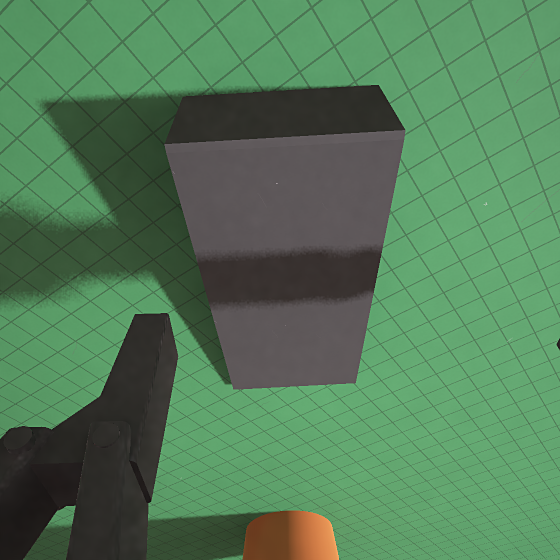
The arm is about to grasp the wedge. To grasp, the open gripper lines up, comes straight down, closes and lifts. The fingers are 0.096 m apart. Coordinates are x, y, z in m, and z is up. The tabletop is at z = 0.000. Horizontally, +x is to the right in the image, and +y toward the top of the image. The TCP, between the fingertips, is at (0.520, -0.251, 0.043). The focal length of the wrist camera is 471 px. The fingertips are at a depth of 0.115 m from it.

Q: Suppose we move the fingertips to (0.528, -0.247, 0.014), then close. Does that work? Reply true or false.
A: false

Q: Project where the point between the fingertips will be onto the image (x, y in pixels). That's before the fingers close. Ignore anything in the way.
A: (383, 249)
